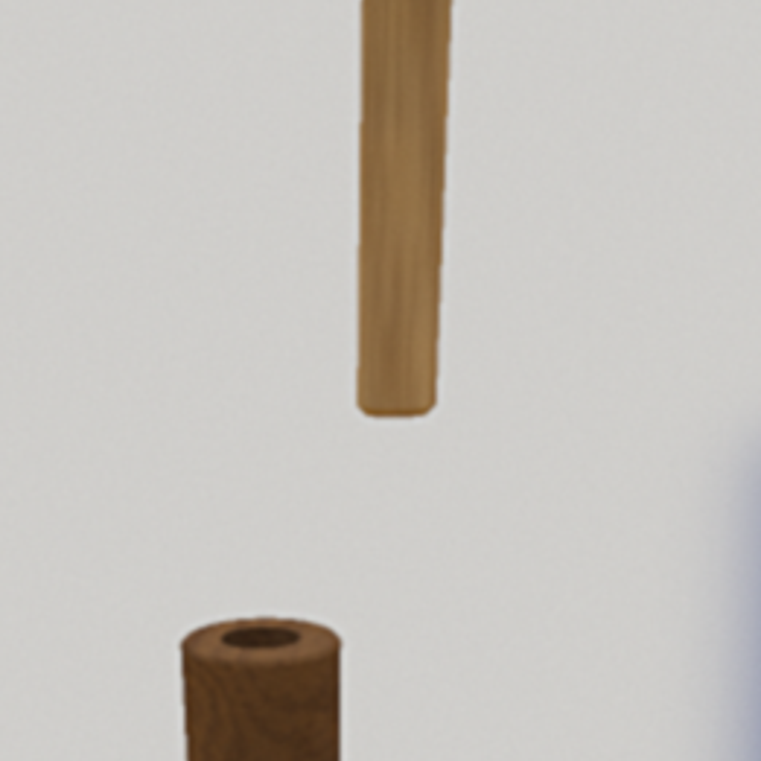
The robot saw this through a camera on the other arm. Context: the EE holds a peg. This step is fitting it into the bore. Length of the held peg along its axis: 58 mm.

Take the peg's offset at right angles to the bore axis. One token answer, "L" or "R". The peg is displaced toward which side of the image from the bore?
R
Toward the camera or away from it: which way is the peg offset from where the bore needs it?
Toward
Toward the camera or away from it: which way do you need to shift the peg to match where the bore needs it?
Away
